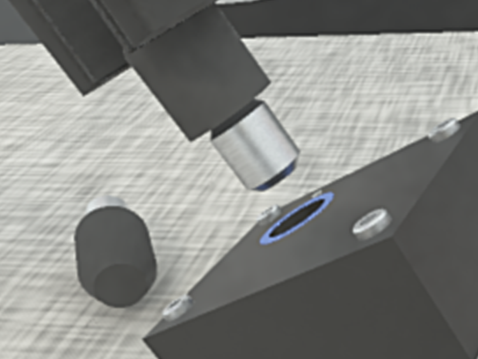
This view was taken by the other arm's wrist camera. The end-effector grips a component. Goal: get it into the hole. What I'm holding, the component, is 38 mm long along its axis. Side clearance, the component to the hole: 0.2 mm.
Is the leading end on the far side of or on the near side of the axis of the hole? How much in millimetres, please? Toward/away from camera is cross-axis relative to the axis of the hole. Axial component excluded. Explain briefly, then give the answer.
Leading end at (279, 177), hole at (296, 218)
Gap along the axis ≈ 7.6 mm
Pushed straight in, it lands at (302, 212)
Its miss has a component of 1.0 px to the far side
Scale that way ≈ 1.06 px/mm
Offset = 1.0 / 1.06 = 0.9 mm
Answer: Far side, 0.9 mm
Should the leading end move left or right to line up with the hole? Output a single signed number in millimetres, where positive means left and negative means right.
+1.5
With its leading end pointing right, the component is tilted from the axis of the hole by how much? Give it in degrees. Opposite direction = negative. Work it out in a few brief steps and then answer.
Leading end at (279, 177)
20 mm back along its center line: (208, 82)
If it were straight, that would be at (212, 79)
The difference has a component of 4.8 px left
At about 5.9 px/mm, that's 4.8 / 5.9 = 0.8 mm
Its tail end leans asin(0.8 / 20) = 2° that way, so its leading end points right
Answer: +2
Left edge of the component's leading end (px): (260, 191)
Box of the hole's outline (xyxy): [268, 198, 324, 238]
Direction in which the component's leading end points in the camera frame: [0.55, 0.76, 0.36]
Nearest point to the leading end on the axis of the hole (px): (272, 183)
